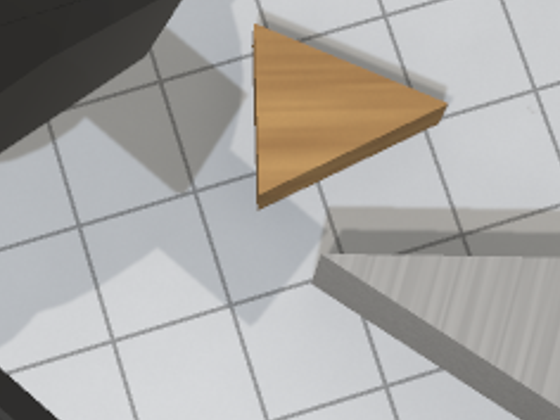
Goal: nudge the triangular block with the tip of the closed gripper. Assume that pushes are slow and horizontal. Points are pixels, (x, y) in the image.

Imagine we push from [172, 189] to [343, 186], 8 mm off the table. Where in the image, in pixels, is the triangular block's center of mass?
[318, 116]

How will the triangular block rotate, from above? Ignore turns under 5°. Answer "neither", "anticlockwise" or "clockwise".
anticlockwise
